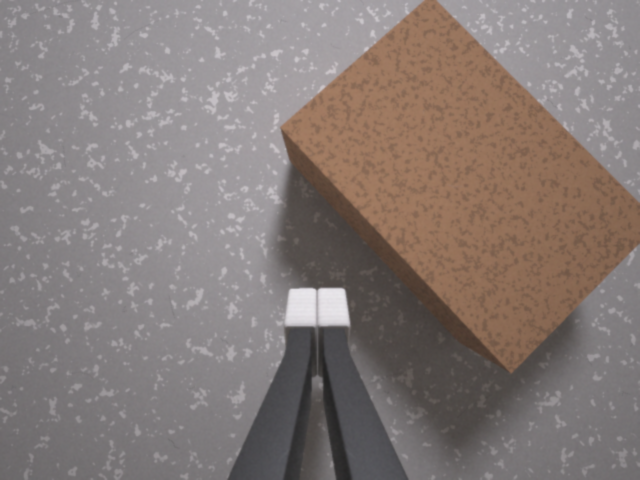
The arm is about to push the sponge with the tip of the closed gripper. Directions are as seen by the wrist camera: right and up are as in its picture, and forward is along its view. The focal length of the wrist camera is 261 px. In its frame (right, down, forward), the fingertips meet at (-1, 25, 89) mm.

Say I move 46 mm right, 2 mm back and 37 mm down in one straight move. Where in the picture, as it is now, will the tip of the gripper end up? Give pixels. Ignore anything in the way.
(455, 425)

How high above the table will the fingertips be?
20 mm

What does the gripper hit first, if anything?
Nothing

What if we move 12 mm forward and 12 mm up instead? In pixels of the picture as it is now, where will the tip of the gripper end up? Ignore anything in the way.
(317, 274)
